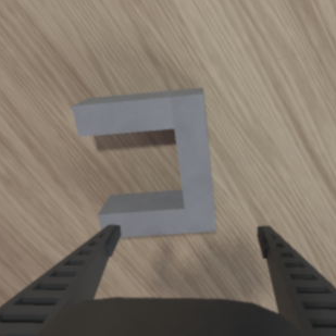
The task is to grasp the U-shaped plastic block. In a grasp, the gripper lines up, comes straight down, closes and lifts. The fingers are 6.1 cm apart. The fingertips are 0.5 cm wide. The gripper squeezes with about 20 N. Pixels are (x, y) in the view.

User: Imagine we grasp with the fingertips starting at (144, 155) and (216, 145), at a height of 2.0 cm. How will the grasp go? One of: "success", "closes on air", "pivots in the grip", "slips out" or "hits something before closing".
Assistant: success
